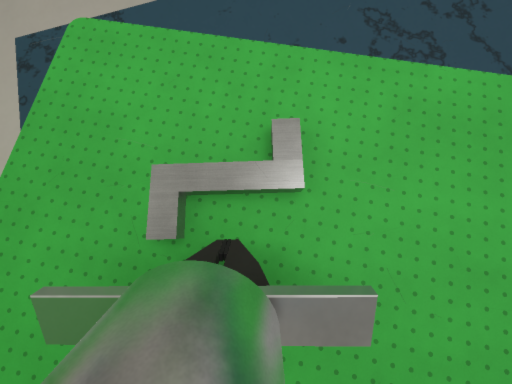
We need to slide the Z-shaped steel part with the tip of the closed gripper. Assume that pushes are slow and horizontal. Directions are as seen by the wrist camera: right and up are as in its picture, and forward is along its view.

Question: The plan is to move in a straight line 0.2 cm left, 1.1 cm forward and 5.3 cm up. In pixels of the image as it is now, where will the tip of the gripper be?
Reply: [226, 166]

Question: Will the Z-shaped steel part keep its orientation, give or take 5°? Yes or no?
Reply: Yes

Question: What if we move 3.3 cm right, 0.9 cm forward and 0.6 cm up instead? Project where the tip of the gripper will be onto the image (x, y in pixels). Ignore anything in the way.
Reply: [275, 231]
